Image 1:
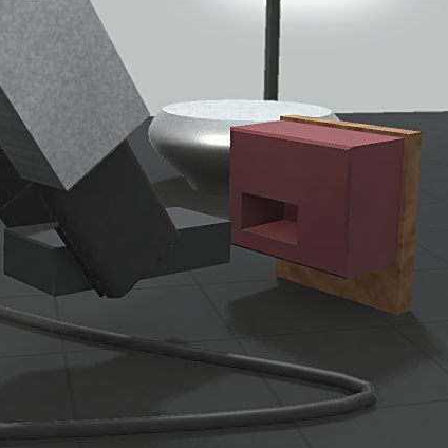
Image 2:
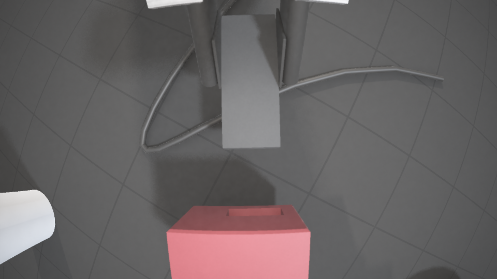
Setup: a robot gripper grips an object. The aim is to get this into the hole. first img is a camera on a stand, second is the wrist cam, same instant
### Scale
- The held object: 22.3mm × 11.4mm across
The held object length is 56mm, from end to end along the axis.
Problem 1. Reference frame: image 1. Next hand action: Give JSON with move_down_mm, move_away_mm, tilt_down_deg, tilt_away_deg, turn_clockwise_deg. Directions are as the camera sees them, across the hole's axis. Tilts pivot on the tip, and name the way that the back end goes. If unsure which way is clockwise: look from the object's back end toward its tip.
{"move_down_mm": -0.3, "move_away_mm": 0.8, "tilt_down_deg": 3, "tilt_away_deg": 1, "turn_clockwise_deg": 1}
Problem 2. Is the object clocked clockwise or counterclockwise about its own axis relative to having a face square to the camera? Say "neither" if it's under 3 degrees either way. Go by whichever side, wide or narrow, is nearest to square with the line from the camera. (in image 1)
Clockwise
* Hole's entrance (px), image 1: [268, 217]
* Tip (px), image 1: [204, 233]
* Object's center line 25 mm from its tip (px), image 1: [132, 245]
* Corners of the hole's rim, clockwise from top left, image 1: [241, 191], [298, 205], [296, 245], [241, 229]
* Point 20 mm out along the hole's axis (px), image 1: [219, 229]
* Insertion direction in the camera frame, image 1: [0.73, -0.13, 0.67]
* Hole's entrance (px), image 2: [254, 211]
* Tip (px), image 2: [251, 148]
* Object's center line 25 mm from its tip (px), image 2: [250, 87]
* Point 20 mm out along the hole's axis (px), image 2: [253, 164]
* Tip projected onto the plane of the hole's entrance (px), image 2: [252, 211]
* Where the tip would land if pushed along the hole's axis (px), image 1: [270, 218]
